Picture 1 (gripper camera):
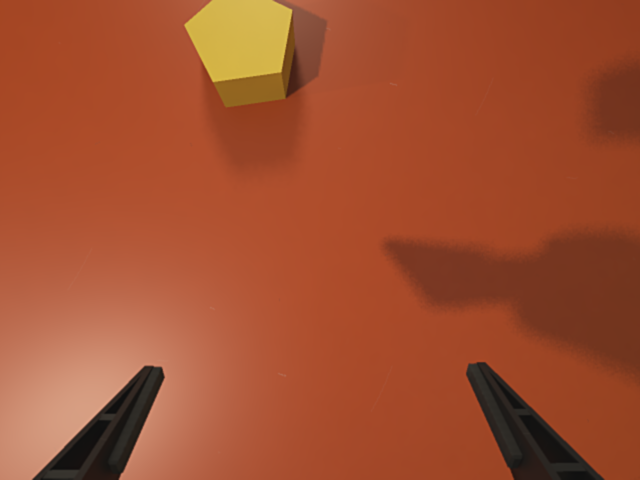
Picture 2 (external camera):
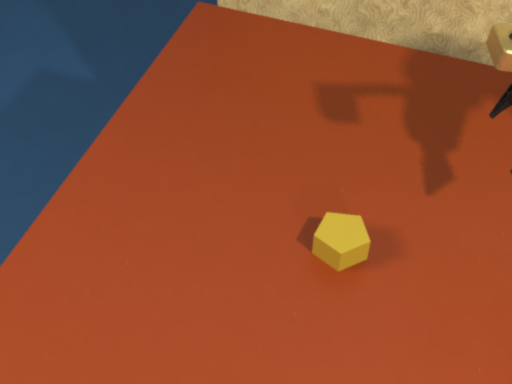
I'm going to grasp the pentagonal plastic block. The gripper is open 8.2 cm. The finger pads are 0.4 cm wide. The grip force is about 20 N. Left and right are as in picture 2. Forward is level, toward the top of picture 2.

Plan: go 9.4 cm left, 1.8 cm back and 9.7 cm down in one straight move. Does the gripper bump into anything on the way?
No.
